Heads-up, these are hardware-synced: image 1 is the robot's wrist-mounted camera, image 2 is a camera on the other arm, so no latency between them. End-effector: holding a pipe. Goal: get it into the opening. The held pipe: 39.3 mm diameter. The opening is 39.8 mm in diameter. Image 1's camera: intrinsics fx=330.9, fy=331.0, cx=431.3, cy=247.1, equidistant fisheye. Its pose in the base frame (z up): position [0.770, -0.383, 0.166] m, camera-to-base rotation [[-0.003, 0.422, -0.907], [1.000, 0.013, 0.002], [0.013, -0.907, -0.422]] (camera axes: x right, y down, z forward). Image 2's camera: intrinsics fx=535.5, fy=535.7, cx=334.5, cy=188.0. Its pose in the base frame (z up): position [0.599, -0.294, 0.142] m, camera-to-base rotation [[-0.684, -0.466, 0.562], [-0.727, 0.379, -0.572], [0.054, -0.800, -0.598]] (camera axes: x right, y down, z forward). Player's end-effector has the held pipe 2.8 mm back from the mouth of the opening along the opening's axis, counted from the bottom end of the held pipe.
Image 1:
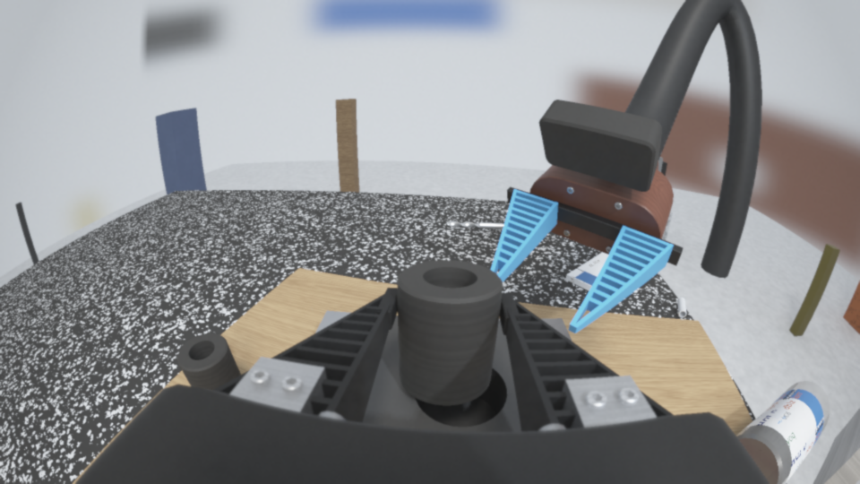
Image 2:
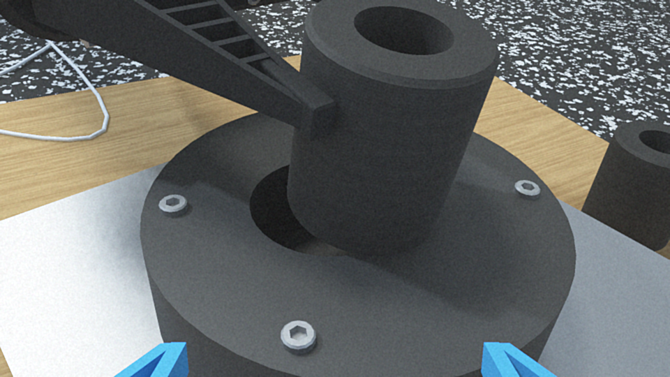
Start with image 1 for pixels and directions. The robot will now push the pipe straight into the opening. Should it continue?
Not yet. Tilt the pipe's rear end 8° nearer to the camera, pivoting on its bottom. Shift the pipe 0.0072 m to the right and 0.0057 m nearer to the camera. Then guide it straight in.
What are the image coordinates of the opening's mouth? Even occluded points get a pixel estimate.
[460, 389]
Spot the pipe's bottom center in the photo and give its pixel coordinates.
[445, 374]
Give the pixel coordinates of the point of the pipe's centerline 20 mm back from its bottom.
[447, 336]
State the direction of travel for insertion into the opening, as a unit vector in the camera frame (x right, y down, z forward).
[-0.01, 0.91, 0.42]
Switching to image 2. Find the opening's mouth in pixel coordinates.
[327, 202]
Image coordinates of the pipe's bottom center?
[363, 196]
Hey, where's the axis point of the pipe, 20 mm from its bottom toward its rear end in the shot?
[378, 133]
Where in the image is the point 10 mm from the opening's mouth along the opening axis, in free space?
[329, 170]
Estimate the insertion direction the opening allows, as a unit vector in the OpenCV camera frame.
[-0.05, 0.80, 0.60]
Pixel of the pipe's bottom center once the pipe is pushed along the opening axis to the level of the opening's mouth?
[363, 204]
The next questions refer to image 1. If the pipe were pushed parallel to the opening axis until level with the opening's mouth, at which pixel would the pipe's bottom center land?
[444, 378]
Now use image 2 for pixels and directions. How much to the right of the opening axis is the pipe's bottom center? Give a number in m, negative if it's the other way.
0.0092
